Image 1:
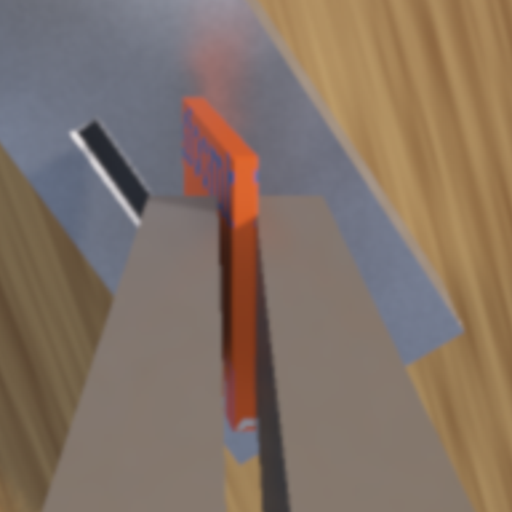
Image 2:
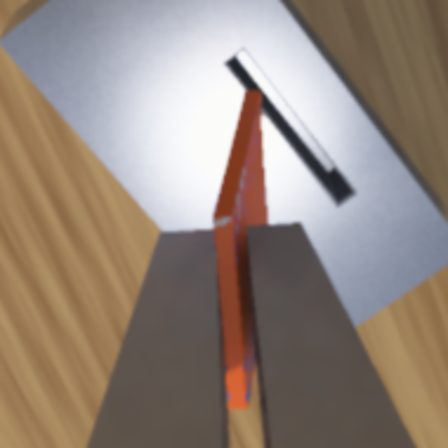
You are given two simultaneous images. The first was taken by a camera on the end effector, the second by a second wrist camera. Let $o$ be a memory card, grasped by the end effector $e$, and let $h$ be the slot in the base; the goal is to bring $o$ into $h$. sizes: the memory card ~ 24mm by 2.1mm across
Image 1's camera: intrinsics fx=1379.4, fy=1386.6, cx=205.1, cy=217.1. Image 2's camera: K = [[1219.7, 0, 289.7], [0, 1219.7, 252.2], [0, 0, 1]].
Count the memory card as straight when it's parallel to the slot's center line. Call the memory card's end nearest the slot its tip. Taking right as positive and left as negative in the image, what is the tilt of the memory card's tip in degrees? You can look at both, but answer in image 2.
8.7°
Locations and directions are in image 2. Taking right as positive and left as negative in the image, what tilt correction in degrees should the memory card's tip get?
-8.7°
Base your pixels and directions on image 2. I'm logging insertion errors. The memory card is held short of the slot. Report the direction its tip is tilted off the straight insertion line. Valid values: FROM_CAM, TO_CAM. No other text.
TO_CAM
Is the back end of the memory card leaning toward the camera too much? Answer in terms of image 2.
No
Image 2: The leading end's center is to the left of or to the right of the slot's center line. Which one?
left
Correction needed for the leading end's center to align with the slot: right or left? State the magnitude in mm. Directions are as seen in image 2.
right, 5.4 mm
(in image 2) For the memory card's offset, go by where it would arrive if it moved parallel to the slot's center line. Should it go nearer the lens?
Yes
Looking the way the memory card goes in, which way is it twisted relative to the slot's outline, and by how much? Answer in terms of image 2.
Clockwise, 33.8°
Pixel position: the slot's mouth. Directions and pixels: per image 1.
[149, 215]
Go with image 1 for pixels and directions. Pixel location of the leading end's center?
[193, 209]
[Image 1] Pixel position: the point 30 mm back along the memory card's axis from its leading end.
[240, 291]
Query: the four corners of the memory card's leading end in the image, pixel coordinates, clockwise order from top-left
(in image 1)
[182, 97], [202, 97], [203, 317], [184, 318]
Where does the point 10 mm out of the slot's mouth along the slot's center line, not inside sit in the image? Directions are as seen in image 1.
[146, 246]
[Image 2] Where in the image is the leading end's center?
[258, 178]
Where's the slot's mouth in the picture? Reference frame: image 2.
[292, 130]
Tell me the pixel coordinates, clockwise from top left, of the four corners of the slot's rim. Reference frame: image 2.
[225, 63], [243, 50], [354, 192], [337, 204]
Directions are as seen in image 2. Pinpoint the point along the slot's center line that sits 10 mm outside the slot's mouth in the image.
[297, 156]
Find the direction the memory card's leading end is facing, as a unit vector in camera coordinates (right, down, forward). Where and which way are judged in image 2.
[0.07, -0.50, 0.86]
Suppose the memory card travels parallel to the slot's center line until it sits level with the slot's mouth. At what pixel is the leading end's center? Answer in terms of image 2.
[255, 157]
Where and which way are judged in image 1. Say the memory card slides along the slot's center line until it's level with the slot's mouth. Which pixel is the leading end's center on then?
[193, 186]
